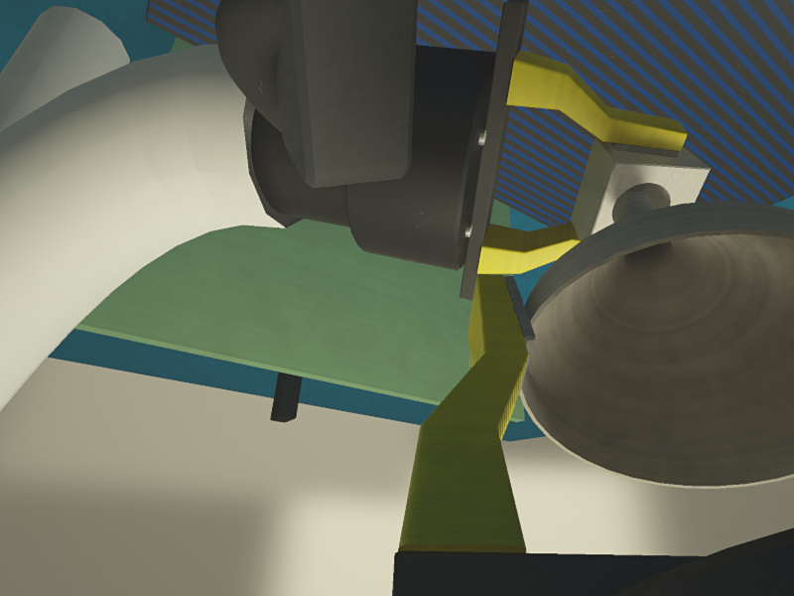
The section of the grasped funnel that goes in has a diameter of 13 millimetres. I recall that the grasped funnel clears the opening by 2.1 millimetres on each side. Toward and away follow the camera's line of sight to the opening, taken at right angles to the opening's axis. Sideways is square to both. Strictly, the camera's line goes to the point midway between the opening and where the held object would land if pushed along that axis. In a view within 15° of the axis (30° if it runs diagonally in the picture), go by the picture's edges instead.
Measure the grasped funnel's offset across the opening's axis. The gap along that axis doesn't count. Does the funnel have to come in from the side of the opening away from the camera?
No

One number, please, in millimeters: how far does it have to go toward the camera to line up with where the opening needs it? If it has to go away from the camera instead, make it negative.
-5.2 mm

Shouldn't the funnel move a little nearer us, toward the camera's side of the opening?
No

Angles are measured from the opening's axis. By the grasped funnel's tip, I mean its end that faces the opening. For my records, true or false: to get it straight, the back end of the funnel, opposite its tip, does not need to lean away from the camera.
False

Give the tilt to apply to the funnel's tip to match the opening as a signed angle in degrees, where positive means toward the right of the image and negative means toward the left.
-6.8°

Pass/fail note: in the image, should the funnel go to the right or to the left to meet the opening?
To the right

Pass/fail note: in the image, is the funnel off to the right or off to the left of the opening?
Off to the left
